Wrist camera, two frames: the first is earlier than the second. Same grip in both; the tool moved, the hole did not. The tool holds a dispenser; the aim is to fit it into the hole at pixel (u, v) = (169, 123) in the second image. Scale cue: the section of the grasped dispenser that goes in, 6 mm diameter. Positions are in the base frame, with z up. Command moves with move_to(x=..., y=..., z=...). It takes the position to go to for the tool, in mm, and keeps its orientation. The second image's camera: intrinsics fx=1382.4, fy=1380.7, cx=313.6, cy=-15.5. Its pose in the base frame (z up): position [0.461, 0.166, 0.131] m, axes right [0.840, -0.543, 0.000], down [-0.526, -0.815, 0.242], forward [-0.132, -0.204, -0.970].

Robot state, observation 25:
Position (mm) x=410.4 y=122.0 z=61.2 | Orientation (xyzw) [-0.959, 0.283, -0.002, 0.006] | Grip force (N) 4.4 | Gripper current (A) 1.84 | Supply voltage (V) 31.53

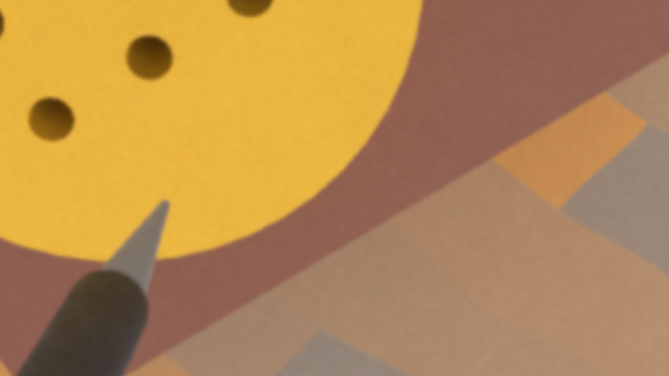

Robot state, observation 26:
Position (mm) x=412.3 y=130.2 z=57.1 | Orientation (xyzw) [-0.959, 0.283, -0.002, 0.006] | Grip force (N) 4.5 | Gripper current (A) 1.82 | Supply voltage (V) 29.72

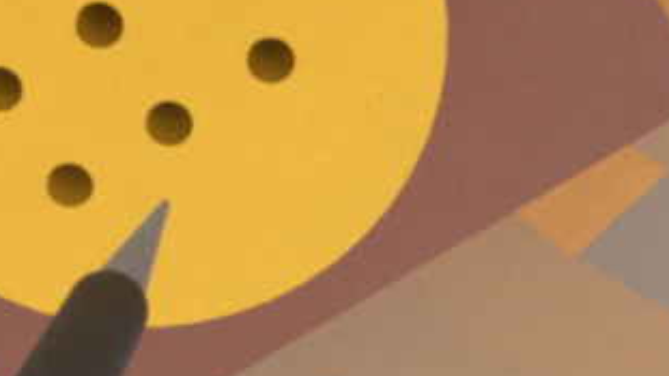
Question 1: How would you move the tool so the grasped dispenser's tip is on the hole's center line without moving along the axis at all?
move_to(x=411.6, y=132.6, z=57.1)
